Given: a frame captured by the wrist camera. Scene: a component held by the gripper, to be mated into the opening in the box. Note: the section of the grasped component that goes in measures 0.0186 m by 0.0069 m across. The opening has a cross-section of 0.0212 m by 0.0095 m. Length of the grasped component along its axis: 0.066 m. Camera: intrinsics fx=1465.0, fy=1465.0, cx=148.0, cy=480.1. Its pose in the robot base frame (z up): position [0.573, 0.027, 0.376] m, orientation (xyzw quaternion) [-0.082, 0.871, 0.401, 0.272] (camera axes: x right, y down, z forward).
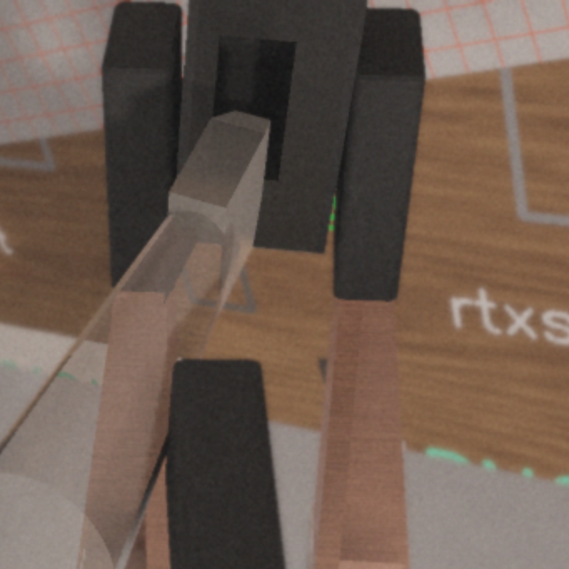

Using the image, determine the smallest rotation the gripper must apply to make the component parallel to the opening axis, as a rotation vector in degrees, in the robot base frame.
[1, -16, 1]

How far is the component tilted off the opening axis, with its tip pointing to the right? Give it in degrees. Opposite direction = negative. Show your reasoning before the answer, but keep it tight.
Tip at (248, 154)
50 mm back along its center line: (97, 439)
If it were straight, that would be at (226, 447)
The difference has a component of 131.2 px to the left
At about 9.42 px/mm, that's 131.2 / 9.42 = 13.9 mm
Its back end leans asin(13.9 / 50) = 16° that way, so its tip points to the right
Final answer: +16

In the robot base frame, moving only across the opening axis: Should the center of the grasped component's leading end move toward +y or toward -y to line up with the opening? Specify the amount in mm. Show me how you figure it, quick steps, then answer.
Move to the right ≈ -0.3 mm, along [-0.88, 0.09, -0.46]
Move away from the viewer ≈ -2.5 mm, along [0.08, 1.00, 0.03]
y: -0.3 × 0.09 + -2.5 × 1.0 = -2.5 mm
Final answer: -y, 2.5 mm

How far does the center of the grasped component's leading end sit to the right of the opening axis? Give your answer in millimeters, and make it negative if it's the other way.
+0.3

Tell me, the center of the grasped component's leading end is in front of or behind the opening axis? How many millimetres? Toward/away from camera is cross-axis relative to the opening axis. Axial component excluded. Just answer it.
Behind, 2.5 mm

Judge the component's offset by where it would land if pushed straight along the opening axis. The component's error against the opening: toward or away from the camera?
Away

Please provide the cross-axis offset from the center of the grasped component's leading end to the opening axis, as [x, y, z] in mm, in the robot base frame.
[0.0, -2.5, 0.1]

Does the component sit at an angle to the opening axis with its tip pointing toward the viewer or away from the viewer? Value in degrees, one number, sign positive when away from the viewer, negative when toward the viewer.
-3

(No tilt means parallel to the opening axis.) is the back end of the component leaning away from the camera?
yes

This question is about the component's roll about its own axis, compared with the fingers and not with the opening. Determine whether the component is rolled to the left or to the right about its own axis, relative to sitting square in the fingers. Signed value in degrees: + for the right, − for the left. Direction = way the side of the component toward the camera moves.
-1
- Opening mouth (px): (250, 111)
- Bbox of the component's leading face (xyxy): [228, 110, 270, 196]
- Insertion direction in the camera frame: [0.09, -0.76, 0.65]
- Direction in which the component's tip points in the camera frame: [0.37, -0.74, 0.57]
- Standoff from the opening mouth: 5.7 mm
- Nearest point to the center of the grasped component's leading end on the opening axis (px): (248, 138)
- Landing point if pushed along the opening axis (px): (250, 127)
